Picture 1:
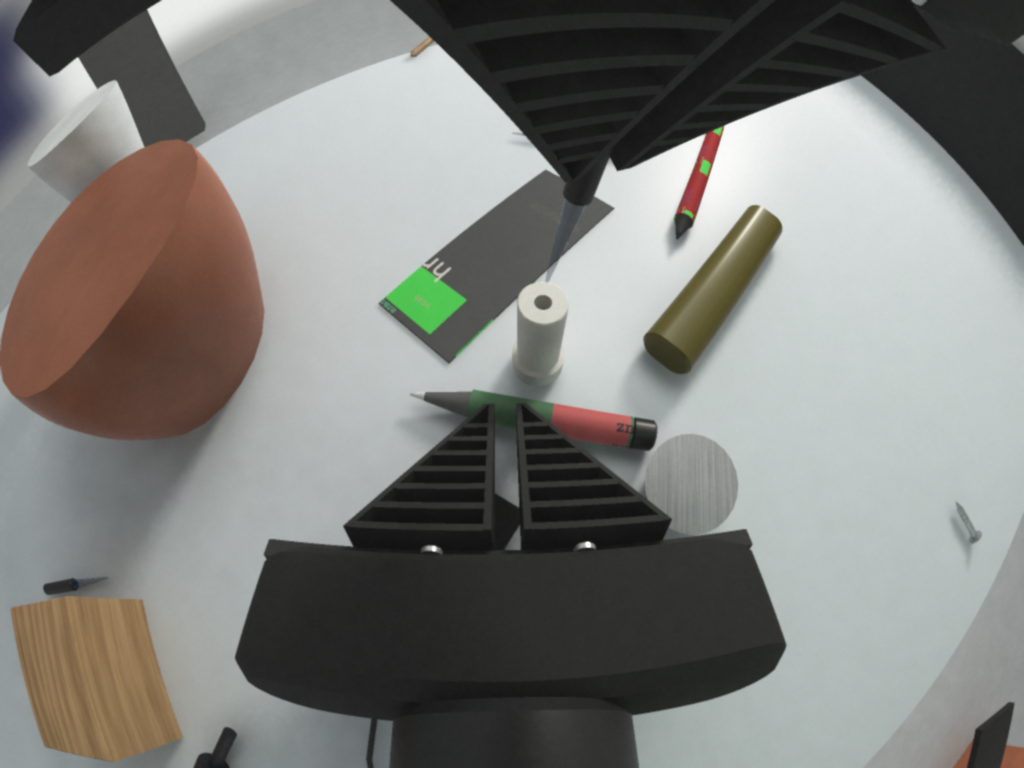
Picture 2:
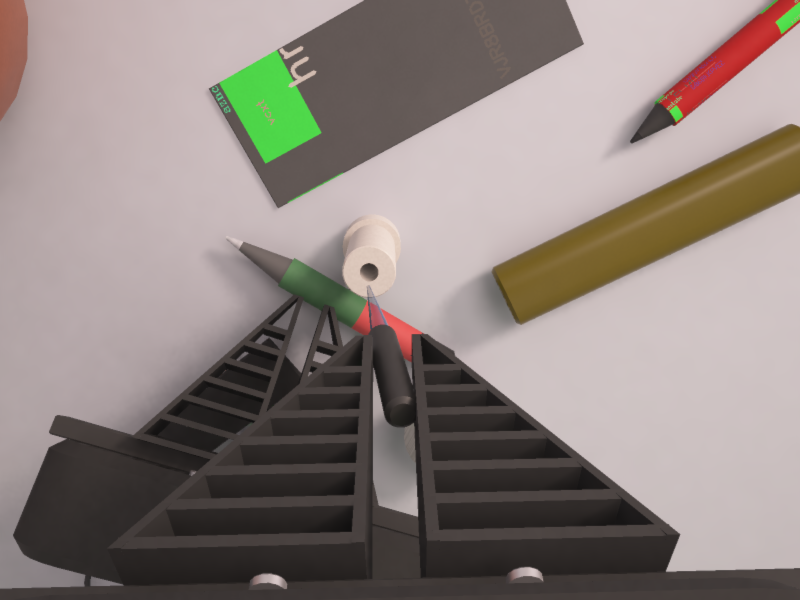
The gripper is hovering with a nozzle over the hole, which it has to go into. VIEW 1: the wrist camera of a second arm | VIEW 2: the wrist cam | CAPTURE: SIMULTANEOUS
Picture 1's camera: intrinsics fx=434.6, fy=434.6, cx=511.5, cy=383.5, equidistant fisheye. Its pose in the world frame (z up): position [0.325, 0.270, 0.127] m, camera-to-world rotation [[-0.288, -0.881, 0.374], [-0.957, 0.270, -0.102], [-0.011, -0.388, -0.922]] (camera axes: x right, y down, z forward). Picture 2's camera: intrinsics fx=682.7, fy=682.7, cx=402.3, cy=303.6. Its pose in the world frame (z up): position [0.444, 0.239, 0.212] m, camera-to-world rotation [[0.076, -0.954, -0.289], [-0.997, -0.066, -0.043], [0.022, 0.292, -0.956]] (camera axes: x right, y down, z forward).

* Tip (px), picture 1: [547, 281]
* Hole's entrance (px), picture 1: [543, 302]
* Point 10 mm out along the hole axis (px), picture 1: [544, 283]
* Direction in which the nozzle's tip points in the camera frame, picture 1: [-0.13, 0.35, 0.93]
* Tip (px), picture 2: [368, 286]
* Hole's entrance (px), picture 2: [369, 272]
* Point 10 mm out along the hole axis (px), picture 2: [368, 281]
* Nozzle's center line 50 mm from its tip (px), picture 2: [390, 368]
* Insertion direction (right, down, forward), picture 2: [-0.02, -0.29, 0.96]
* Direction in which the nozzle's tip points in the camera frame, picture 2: [-0.14, -0.37, 0.92]
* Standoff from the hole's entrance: 12.2 mm
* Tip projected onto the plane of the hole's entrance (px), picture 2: [369, 275]
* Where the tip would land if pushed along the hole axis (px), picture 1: [544, 304]

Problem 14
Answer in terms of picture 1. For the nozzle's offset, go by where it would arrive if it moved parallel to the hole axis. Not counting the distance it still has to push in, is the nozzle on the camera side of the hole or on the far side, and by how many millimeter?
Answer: On the camera side, 0.9 mm.

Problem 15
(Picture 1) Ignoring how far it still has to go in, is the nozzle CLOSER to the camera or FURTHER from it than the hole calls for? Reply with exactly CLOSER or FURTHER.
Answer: CLOSER

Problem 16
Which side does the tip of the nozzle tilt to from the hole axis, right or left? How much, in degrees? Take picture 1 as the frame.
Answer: Left, 8°

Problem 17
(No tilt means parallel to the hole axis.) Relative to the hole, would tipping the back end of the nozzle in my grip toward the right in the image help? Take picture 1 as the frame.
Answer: No

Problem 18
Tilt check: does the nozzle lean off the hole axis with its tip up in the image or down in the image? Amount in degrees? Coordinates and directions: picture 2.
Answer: Up, 5°

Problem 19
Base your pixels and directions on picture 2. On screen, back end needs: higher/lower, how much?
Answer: Higher, 5°
